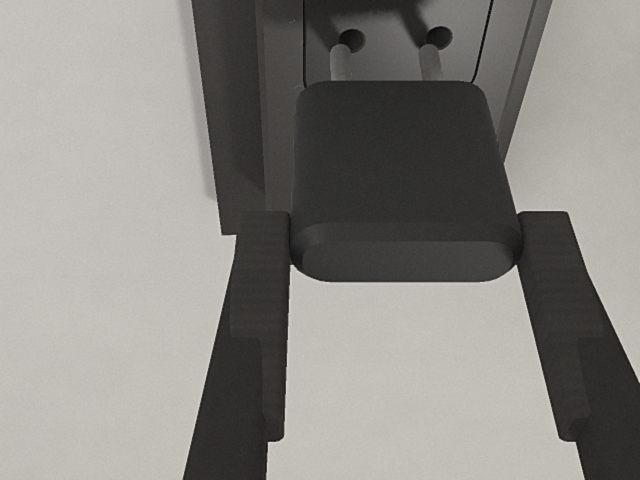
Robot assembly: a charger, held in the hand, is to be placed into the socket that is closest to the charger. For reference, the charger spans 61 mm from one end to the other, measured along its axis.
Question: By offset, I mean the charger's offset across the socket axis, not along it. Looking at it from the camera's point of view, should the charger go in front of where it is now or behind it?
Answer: front

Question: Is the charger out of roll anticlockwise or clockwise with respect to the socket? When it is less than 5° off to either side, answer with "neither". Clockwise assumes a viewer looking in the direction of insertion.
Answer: neither

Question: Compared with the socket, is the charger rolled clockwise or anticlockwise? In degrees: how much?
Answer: anticlockwise, 1°

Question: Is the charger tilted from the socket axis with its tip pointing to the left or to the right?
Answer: right

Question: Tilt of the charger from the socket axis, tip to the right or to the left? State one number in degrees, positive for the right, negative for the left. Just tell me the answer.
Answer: 4

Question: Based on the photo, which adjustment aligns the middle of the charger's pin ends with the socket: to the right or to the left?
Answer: right

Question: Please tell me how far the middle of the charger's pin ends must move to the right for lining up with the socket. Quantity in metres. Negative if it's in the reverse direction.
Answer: 0.0028

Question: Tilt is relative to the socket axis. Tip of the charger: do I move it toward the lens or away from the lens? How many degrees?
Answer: Toward the lens, 4°

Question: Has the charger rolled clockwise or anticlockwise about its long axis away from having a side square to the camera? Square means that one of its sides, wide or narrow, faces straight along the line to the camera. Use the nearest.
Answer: clockwise
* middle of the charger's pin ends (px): (384, 51)
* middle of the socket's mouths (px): (395, 39)
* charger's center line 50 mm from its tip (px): (402, 215)
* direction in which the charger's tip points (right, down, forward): [0.00, -0.73, 0.68]
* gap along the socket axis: 0.0011 m
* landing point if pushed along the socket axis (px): (383, 48)
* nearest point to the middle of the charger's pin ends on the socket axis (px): (395, 42)
